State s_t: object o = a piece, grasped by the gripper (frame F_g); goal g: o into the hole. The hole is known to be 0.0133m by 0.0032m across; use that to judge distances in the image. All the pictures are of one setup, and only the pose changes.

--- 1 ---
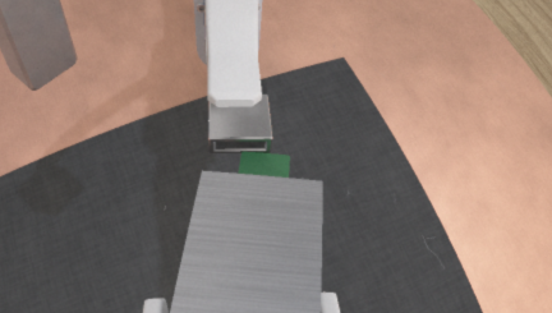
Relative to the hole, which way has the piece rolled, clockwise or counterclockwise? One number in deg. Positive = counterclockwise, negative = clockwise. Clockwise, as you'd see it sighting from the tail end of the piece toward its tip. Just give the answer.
2
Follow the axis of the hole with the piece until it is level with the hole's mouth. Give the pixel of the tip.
(265, 153)
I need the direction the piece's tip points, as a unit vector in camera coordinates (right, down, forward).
[0.13, -0.83, 0.55]

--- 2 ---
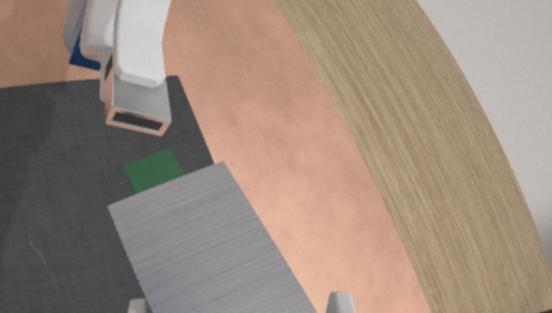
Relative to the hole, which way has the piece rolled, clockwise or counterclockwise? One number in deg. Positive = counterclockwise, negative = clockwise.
29
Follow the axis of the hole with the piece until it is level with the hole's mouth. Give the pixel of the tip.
(145, 136)
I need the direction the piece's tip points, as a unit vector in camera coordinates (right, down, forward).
[-0.45, -0.79, 0.41]

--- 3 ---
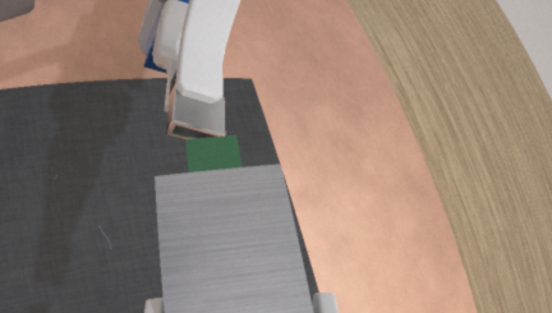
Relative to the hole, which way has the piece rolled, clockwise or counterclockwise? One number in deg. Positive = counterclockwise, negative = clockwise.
24
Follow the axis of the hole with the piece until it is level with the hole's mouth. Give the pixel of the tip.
(211, 106)
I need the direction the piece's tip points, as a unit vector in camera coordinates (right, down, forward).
[-0.14, -0.90, 0.41]

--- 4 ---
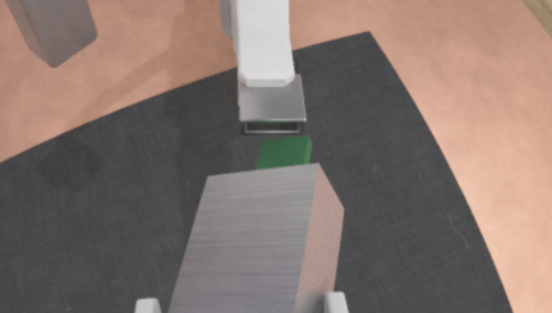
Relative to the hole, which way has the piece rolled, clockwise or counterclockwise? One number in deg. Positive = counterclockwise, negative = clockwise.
28
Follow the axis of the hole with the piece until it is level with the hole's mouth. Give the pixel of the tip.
(286, 133)
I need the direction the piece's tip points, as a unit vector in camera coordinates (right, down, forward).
[0.22, -0.89, 0.40]

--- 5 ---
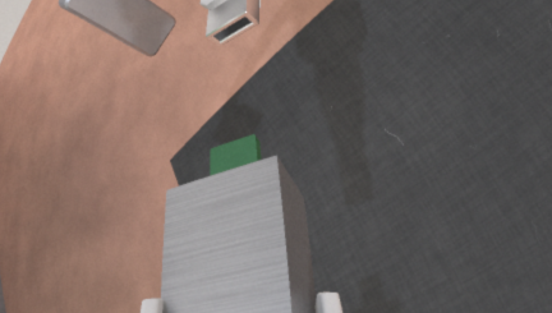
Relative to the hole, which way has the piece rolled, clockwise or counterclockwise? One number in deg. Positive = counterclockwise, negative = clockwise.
-16
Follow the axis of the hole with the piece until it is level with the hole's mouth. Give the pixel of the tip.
(238, 35)
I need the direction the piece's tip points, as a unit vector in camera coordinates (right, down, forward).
[-0.03, -0.89, 0.46]

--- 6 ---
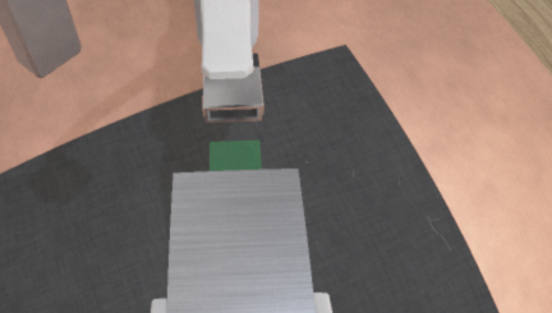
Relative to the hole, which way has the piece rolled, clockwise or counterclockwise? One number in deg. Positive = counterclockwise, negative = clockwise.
0
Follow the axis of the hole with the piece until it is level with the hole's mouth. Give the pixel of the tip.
(233, 114)
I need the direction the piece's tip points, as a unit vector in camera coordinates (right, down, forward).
[-0.03, -0.89, 0.46]

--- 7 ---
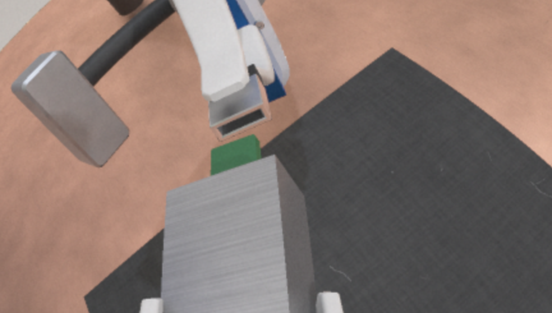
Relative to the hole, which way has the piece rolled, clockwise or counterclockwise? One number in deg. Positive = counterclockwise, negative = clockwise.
1
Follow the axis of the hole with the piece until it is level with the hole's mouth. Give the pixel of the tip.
(232, 123)
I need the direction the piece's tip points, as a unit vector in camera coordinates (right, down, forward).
[-0.03, -0.89, 0.46]

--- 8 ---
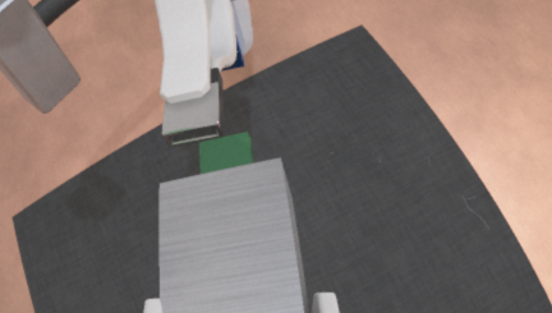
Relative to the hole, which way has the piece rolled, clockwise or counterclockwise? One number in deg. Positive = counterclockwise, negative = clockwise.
1
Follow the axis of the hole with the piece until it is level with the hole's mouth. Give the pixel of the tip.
(224, 118)
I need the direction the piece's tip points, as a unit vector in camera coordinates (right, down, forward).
[-0.08, -0.90, 0.42]
